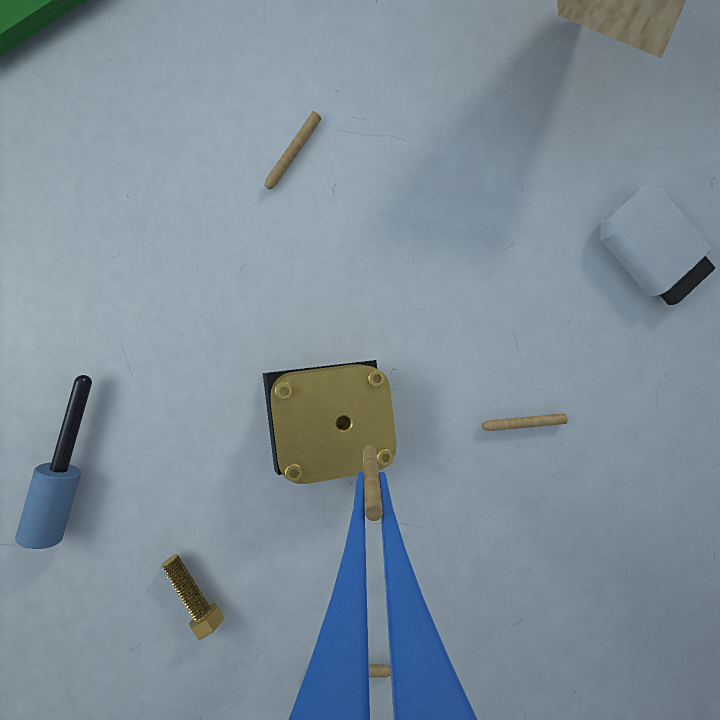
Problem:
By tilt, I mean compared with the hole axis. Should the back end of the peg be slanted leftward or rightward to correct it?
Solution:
It should be slanted rightward.
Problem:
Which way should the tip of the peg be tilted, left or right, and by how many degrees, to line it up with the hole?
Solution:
Left, 11 degrees
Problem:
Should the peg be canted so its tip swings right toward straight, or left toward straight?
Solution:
Left
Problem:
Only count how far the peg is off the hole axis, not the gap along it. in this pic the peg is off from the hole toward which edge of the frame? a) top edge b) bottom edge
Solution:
b
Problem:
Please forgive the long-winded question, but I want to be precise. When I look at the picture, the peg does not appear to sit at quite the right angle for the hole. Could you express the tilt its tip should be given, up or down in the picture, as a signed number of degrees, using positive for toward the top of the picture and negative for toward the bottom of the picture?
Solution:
-14°
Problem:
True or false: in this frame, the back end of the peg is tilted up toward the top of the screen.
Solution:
False
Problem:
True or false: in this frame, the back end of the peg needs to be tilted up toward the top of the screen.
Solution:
True
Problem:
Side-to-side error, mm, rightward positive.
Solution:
6.3 mm
